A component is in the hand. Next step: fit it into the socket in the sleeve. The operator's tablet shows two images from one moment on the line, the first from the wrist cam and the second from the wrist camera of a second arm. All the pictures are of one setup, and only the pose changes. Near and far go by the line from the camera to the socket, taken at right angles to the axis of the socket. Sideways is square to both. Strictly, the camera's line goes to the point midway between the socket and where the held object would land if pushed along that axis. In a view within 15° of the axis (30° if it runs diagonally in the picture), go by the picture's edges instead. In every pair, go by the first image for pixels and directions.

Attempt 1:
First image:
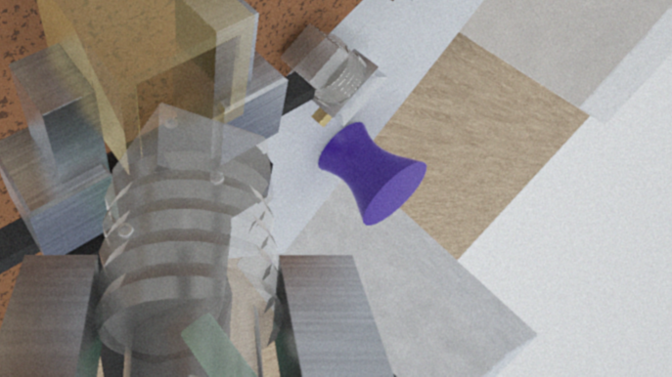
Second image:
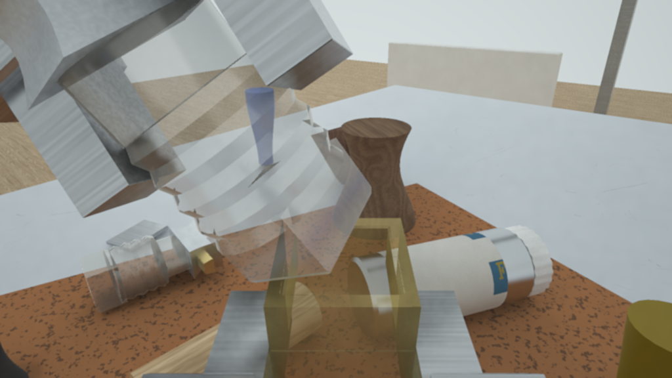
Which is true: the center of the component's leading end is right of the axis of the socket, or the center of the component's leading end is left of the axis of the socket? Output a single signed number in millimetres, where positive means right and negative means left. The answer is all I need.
-8

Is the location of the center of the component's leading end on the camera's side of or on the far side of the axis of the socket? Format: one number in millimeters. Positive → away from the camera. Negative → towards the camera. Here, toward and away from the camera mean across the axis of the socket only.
+1

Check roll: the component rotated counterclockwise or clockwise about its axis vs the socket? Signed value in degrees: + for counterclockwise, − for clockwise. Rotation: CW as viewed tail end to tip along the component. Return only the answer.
-27

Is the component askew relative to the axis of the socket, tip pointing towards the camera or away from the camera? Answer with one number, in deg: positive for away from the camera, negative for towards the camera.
+17

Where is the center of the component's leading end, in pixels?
(187, 150)

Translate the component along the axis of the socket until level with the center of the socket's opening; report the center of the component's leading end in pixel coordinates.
(165, 123)

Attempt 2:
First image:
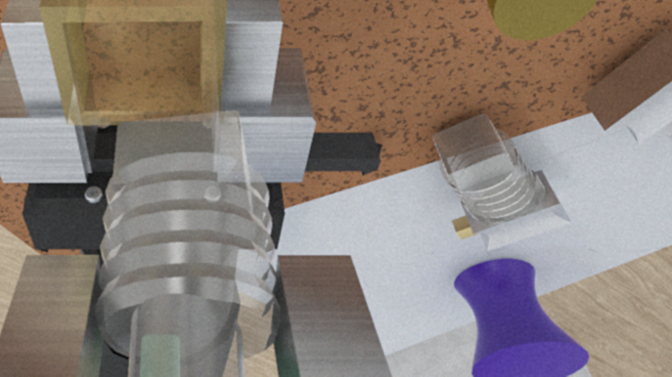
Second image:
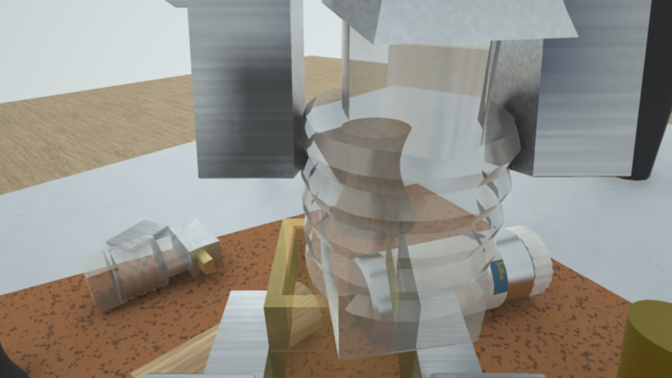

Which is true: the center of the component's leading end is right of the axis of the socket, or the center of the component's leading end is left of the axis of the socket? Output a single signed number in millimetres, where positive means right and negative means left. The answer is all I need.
+11

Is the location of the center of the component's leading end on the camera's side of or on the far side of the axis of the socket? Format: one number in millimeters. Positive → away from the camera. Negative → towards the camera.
+20

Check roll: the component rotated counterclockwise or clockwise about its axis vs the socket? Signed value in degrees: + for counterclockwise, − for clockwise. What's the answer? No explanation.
+9

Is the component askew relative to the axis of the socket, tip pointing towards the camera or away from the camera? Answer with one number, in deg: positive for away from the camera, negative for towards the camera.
0

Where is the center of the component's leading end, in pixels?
(187, 150)

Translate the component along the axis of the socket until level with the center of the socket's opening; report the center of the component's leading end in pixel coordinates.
(187, 133)

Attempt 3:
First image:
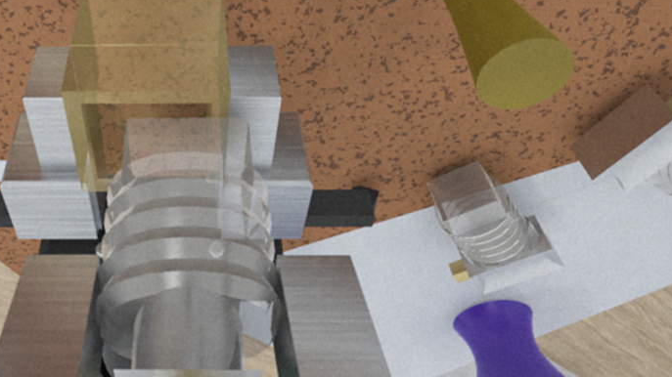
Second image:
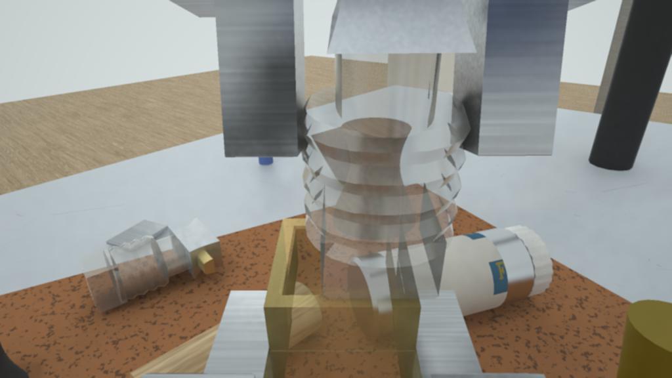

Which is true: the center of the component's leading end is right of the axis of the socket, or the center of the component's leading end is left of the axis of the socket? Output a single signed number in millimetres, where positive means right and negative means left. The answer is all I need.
+9

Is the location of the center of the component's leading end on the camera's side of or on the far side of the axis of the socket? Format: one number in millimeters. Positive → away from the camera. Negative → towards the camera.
+2

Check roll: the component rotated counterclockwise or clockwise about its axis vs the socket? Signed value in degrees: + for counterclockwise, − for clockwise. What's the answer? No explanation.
0

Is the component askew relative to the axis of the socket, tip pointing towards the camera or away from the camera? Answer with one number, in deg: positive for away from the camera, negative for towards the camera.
0

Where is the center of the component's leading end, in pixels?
(187, 154)

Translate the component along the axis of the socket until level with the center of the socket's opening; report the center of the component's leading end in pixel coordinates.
(187, 153)

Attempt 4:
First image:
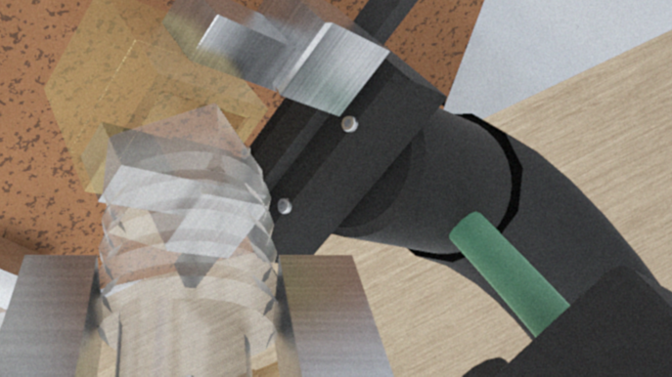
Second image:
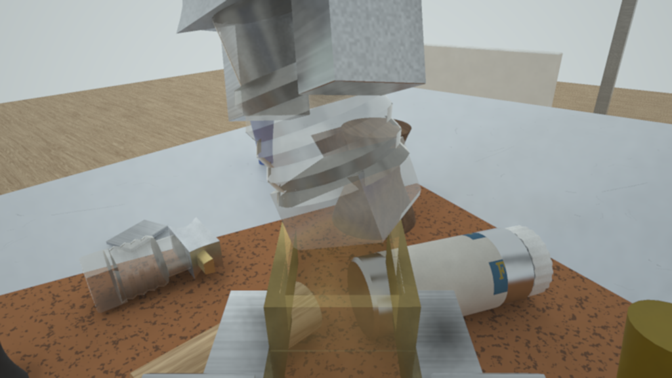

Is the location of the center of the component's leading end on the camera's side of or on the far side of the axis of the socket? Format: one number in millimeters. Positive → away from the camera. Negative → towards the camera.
-6

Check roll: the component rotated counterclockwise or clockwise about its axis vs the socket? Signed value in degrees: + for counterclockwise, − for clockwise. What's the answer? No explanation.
-28

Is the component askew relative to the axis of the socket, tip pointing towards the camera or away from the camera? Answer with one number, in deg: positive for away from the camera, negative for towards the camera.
0

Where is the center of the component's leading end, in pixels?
(187, 150)

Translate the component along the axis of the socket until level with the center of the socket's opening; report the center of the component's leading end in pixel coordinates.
(174, 129)

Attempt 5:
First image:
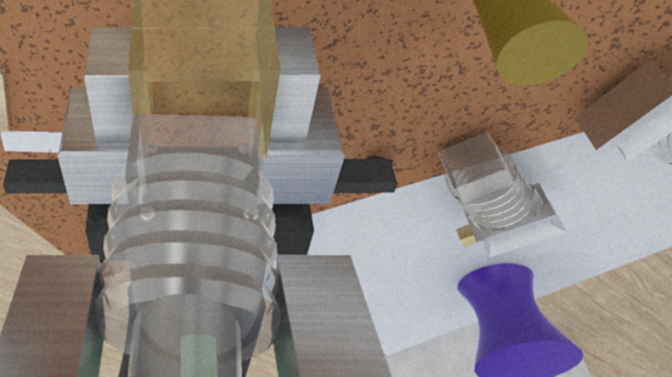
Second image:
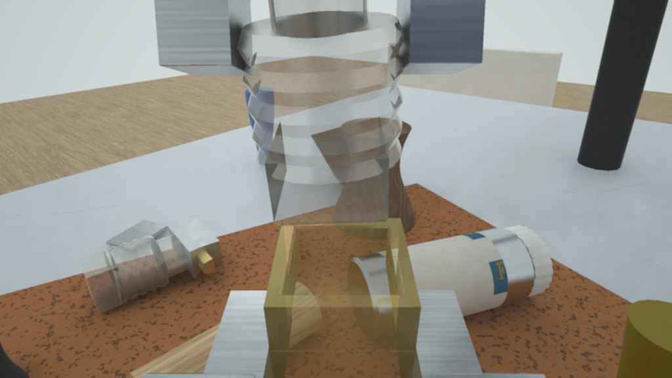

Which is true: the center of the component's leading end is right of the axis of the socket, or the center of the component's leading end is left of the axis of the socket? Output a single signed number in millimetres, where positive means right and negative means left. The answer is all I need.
-2

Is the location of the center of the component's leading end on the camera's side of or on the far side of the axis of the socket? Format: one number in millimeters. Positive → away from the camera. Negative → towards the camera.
-6

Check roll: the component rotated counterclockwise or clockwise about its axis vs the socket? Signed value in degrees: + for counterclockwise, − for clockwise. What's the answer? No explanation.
0

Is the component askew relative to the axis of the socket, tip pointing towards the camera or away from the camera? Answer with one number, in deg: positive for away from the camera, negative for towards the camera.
0

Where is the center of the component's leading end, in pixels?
(194, 150)

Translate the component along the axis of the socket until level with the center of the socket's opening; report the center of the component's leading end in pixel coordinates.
(193, 102)

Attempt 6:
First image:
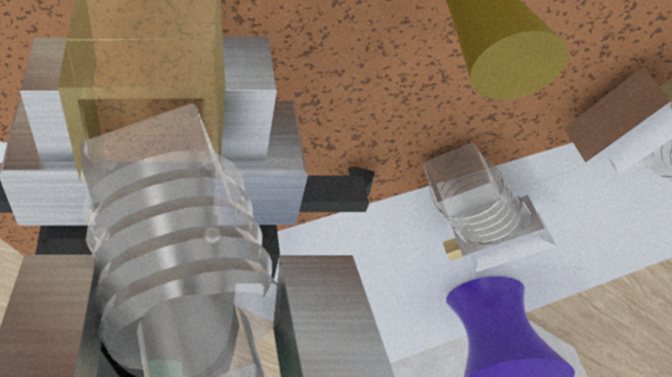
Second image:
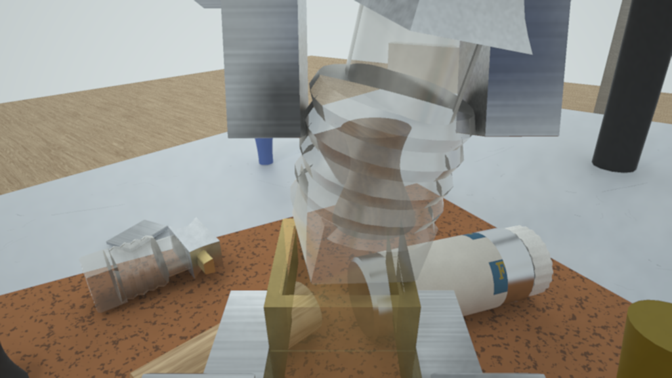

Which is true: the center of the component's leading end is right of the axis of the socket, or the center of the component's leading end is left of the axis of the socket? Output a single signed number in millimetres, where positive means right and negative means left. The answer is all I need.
+2

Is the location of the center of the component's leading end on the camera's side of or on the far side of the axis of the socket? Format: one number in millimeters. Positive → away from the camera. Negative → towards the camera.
+1

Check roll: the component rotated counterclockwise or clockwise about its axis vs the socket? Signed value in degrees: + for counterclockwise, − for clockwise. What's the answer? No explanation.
+15

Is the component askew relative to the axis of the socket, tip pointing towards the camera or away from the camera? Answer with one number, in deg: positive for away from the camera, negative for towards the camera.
+1

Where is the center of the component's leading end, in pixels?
(154, 153)

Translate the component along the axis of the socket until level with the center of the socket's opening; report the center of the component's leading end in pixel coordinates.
(154, 141)
